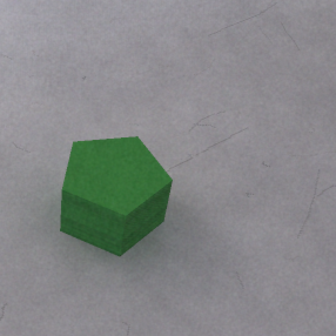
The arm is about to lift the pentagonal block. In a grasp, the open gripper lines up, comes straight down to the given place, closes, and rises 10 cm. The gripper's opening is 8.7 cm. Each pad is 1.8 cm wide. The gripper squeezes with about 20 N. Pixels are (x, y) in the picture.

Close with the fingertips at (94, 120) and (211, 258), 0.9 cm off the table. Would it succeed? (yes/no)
yes
